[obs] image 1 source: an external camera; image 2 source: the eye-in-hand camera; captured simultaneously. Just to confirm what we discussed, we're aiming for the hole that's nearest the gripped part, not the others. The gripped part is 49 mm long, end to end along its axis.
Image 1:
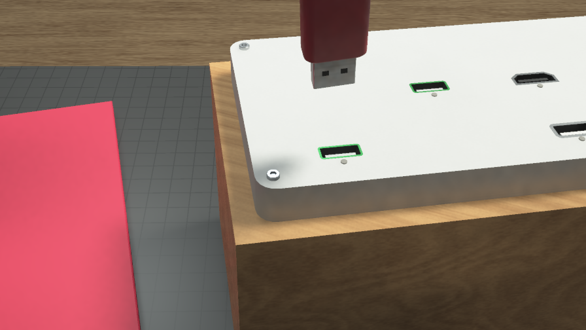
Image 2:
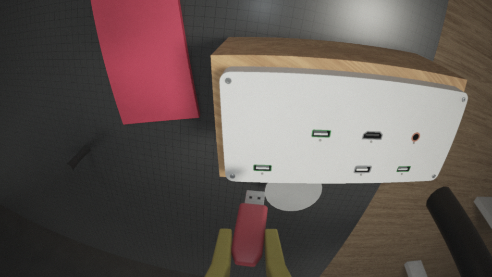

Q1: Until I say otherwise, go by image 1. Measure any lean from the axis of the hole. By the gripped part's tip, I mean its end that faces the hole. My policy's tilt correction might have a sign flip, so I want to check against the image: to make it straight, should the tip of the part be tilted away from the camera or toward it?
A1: The tip should be tilted toward the camera.
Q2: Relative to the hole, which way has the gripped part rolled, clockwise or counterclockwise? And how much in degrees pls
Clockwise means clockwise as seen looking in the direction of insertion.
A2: 0 degrees
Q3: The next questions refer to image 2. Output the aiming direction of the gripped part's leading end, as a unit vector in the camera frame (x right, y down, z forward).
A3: [0.14, -0.65, 0.75]
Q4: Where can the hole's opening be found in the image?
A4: x=262, y=168
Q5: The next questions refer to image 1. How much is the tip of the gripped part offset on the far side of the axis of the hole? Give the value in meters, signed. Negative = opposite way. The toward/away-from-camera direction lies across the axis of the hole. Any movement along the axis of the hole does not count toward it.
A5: -0.0011
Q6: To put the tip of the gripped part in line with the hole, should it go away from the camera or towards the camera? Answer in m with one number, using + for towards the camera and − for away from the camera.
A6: -0.0011
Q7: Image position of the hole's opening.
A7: x=340, y=151
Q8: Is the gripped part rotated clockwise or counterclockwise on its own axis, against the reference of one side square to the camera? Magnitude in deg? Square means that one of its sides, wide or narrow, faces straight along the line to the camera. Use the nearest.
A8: counterclockwise, 13 degrees
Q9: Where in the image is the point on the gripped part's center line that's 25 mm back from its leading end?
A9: x=334, y=10
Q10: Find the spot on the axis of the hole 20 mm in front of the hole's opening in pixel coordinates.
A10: x=344, y=98
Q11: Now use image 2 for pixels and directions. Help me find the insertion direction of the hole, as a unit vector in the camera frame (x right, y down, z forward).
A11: [0.07, -0.52, 0.85]
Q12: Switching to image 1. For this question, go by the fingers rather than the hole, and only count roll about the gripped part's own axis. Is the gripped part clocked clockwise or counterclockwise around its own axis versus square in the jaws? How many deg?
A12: counterclockwise, 1 degree
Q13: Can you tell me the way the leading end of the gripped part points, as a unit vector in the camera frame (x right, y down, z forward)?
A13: [0.03, 0.64, 0.77]
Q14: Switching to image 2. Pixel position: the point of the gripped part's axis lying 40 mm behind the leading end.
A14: x=247, y=248
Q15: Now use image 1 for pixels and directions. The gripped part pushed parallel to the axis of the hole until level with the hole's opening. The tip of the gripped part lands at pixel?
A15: x=327, y=152
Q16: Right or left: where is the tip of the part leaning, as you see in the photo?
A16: right
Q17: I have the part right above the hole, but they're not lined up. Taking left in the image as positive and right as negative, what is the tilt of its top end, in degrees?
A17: 2°
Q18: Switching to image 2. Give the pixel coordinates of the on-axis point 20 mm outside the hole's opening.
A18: x=262, y=186
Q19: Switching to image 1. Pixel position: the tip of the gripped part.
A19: x=332, y=81
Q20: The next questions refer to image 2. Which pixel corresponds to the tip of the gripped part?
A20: x=255, y=192
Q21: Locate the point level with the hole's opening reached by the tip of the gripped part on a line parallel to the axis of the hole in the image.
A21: x=257, y=167
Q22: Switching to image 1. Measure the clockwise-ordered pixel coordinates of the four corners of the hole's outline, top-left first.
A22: x=319, y=148, x=357, y=144, x=361, y=154, x=322, y=158
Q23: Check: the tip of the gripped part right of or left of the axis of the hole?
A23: left
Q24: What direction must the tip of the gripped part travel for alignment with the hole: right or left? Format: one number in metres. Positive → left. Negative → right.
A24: -0.0038
